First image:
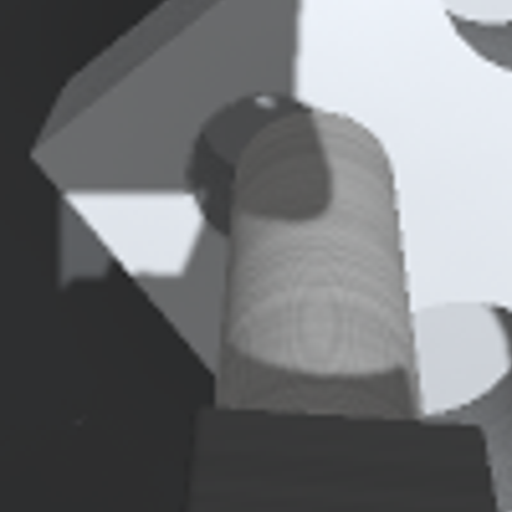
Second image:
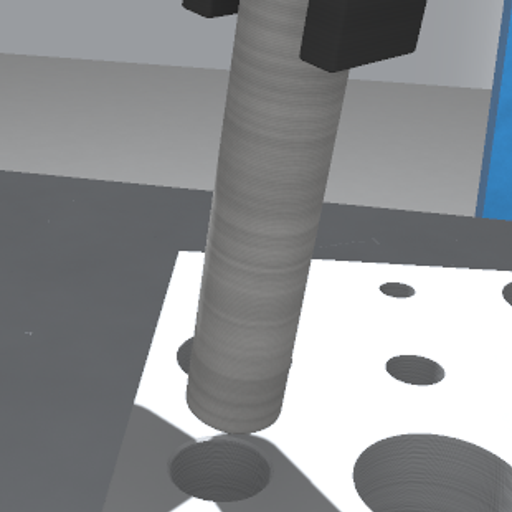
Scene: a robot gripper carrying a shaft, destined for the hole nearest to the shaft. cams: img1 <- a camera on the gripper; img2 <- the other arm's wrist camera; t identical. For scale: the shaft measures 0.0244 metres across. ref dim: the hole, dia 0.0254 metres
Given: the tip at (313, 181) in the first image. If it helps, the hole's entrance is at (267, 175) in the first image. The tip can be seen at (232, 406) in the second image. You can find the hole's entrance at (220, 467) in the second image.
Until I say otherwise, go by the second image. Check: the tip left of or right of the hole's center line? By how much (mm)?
2.5 mm right
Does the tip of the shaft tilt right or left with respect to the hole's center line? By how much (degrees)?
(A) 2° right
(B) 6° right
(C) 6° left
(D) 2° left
C
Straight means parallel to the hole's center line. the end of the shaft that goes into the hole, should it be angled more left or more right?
right
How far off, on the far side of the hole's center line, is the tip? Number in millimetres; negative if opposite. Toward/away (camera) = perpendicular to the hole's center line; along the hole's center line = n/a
6.7
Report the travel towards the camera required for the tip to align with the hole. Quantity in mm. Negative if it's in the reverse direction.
6.7
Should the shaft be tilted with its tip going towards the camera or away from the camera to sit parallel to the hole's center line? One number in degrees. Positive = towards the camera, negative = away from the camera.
7
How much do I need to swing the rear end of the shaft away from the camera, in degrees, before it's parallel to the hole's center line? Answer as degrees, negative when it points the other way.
7
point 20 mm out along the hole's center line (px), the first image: (270, 208)
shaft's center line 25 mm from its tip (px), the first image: (314, 254)
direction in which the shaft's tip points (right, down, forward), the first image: [0.05, -0.56, 0.83]
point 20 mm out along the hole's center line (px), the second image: (222, 398)
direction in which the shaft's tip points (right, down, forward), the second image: [-0.12, 0.88, 0.47]
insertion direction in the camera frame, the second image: [-0.03, 0.94, 0.35]
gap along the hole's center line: 13.7 mm
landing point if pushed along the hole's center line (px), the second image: (230, 451)
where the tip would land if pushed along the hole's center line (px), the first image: (309, 160)
